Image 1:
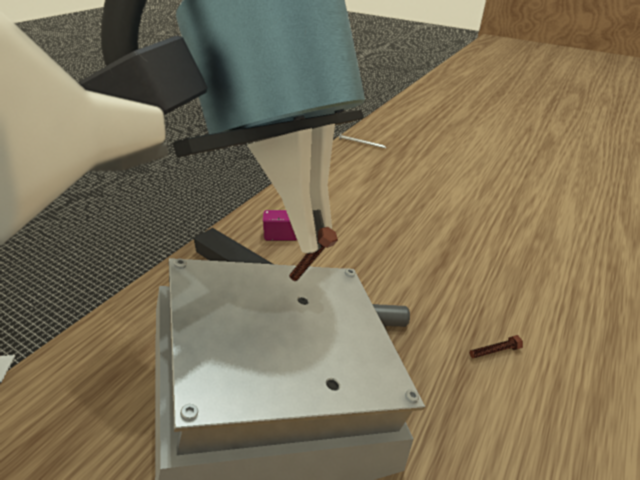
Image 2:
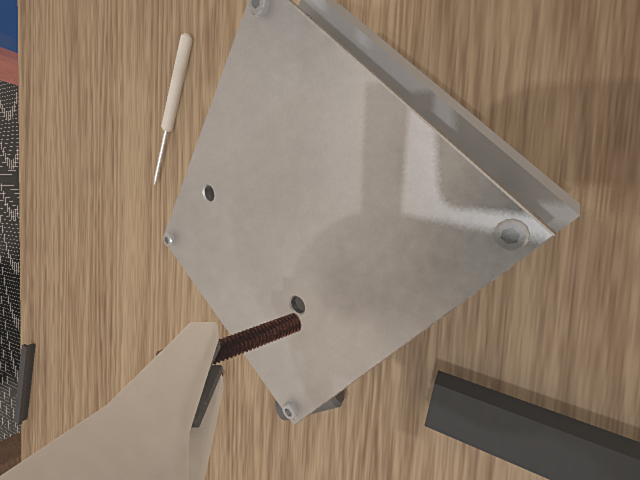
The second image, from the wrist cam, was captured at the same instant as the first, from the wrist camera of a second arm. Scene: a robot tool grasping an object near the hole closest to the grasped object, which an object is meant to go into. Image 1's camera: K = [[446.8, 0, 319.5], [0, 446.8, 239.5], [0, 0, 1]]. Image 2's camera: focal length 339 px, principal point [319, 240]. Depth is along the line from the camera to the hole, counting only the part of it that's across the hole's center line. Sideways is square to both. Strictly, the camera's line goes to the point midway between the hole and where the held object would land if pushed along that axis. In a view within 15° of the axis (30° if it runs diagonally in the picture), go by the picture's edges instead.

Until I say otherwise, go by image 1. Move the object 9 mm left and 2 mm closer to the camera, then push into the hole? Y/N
No. That move goes the wrong way. Swing the object's rear end 15 degrees left and 7 degrees farther from the camera, pivoting on its leading end. Shift the object 9 mm right and 2 mm closer to the camera. Then push it straight in.
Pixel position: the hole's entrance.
[303, 300]
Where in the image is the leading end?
[293, 277]
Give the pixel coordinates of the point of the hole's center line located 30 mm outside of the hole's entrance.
[318, 258]
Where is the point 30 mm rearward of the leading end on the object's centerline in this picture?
[321, 243]
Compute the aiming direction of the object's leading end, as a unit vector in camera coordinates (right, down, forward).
[-0.51, 0.62, 0.60]
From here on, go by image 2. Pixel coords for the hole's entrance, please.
[296, 305]
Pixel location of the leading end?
[296, 321]
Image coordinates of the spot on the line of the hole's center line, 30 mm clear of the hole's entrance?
[227, 346]
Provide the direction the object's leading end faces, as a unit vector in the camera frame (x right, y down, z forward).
[0.80, -0.18, 0.57]
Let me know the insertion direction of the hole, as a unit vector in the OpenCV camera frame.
[0.59, -0.23, 0.77]
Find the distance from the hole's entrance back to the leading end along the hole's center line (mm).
11 mm
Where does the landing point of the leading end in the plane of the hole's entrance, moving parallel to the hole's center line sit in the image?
[318, 307]
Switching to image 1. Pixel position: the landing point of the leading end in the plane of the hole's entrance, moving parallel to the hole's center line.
[288, 292]
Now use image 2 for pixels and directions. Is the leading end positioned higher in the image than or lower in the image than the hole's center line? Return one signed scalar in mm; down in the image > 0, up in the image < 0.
4
